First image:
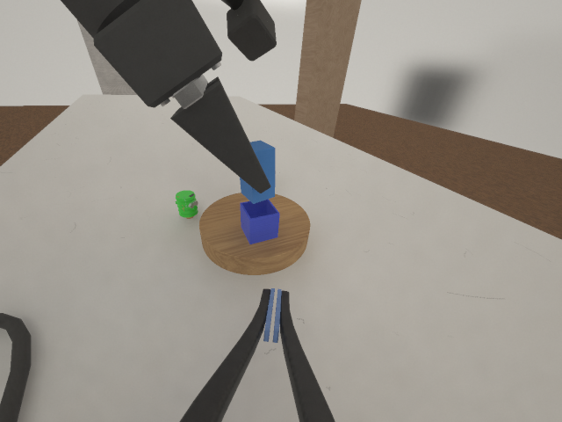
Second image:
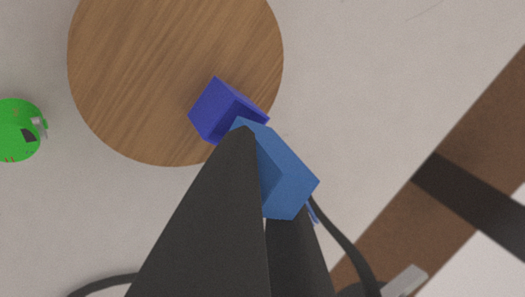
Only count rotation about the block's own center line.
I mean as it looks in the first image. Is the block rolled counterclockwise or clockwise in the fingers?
Counterclockwise

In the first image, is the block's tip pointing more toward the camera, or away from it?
Away
